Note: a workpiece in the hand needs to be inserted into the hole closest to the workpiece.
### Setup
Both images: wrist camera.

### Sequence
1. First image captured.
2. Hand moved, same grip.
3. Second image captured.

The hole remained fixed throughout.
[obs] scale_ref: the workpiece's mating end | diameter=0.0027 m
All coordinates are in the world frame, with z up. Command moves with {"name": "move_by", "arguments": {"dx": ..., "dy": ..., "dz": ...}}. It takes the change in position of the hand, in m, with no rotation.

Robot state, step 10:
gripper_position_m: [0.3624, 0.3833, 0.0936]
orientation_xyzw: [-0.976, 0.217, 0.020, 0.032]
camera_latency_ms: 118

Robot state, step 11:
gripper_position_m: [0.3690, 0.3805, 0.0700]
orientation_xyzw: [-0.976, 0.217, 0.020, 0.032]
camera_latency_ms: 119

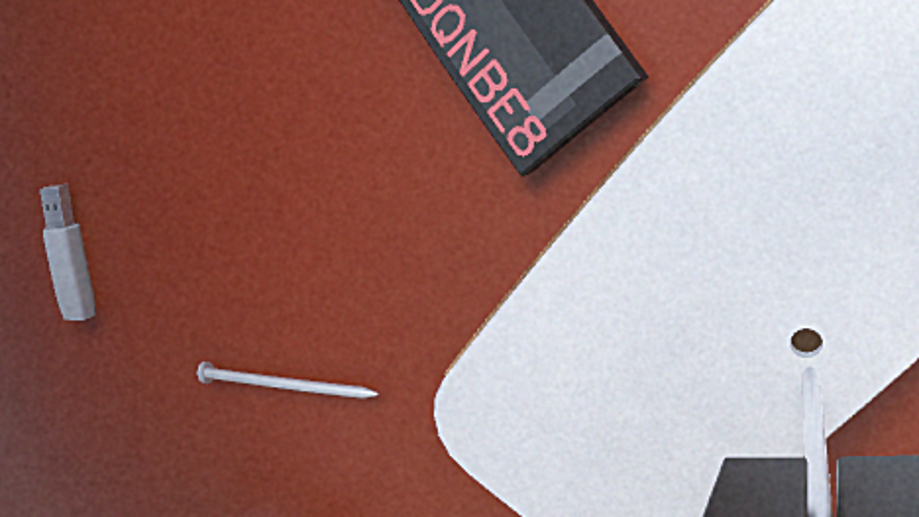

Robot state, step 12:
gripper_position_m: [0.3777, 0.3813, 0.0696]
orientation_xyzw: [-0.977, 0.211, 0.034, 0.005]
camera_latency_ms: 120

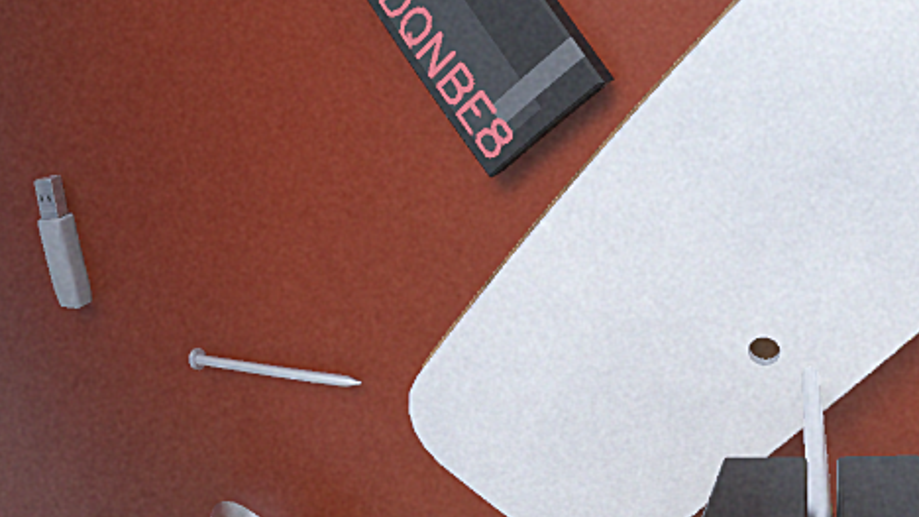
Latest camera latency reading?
120 ms
